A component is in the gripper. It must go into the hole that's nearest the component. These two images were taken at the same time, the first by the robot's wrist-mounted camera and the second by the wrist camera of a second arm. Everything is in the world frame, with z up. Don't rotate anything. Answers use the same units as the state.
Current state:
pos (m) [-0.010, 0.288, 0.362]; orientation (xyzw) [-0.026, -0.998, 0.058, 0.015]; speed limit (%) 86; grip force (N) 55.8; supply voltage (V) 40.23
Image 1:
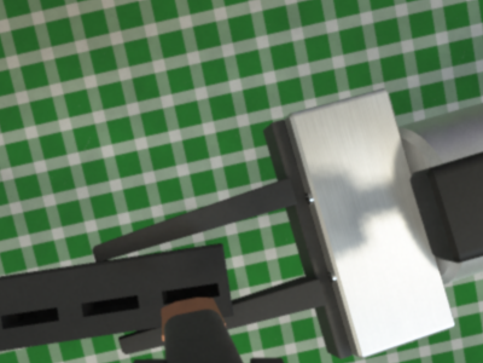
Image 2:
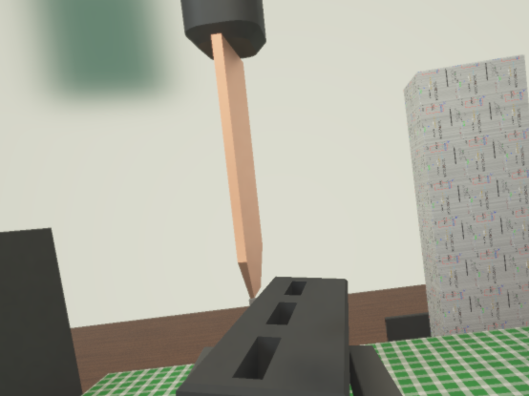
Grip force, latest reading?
55.8 N
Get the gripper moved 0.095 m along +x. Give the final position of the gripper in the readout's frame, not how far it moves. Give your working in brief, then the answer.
Now at [-0.010, 0.288, 0.362]
Move by [0.095, 0.000, 0.000]
x: -0.010 + 0.095 = 0.085
y: 0.288 + 0.000 = 0.288
z: 0.362 + 0.000 = 0.362
So: [0.085, 0.288, 0.362]
